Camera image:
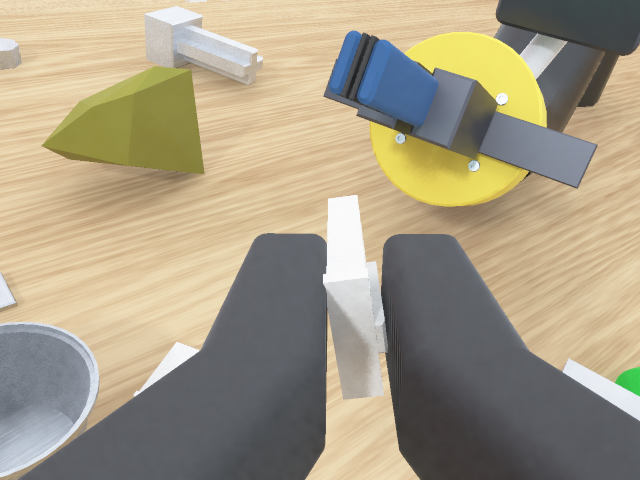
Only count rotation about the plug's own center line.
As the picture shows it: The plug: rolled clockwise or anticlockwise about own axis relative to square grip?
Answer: anticlockwise
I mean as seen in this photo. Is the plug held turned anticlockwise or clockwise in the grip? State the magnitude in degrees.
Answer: 9° anticlockwise
